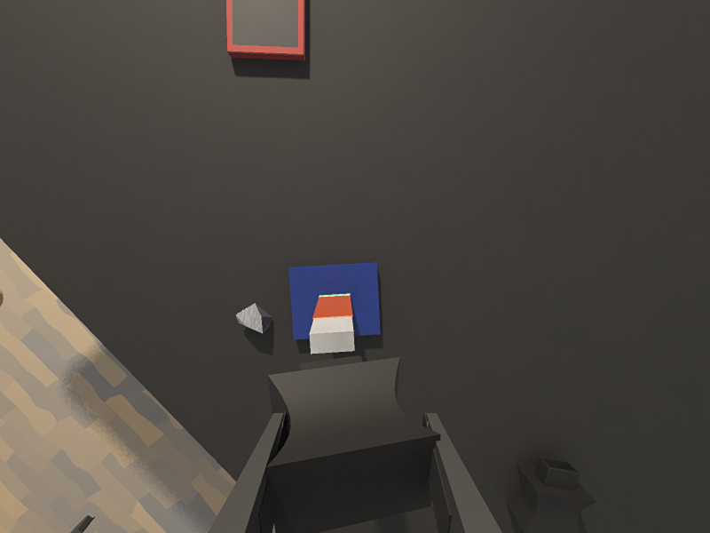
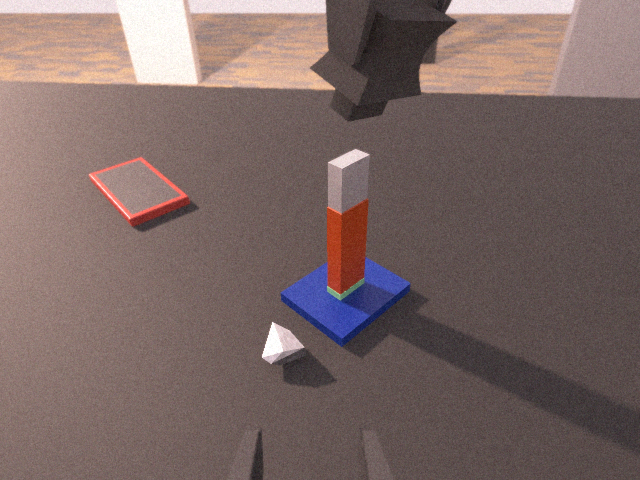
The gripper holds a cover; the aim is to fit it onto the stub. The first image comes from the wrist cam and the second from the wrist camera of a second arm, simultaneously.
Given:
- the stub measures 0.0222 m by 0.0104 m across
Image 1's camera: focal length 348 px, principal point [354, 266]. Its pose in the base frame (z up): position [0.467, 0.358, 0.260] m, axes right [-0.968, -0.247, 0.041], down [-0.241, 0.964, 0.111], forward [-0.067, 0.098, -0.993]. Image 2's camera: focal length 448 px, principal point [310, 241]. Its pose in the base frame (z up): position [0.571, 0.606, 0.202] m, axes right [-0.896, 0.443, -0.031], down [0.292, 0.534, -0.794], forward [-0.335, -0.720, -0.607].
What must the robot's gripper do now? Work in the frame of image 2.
Tilt the cover's rear end 19° left and 5° away from the camera, pivoting on its leading end. Move the cover 3.0 mm left and 2.7 mm away from the camera. Then guide it straight on.
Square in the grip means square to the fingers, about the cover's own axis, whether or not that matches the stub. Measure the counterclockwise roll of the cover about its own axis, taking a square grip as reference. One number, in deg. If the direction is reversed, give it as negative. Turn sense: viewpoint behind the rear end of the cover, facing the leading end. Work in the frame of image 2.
0
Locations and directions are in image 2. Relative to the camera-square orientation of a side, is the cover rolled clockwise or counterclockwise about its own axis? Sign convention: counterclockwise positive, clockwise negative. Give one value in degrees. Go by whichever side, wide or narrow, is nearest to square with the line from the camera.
-34
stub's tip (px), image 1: [332, 342]
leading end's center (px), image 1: [331, 372]
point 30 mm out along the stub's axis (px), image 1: [330, 365]
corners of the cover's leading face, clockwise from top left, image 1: [298, 363], [361, 354], [361, 381], [300, 390]
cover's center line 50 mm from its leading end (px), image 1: [356, 484]
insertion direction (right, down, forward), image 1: [-0.04, -0.11, 0.99]
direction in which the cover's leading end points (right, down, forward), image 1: [-0.21, -0.39, 0.90]
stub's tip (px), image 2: [348, 158]
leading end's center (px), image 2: [356, 110]
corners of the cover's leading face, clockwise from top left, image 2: [328, 105], [362, 100], [382, 115], [348, 122]
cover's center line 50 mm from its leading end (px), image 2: [397, 7]
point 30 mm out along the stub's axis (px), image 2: [350, 104]
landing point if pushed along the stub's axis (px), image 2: [354, 160]
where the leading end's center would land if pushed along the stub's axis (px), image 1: [332, 350]
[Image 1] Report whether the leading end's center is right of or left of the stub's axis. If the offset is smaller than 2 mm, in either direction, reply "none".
none
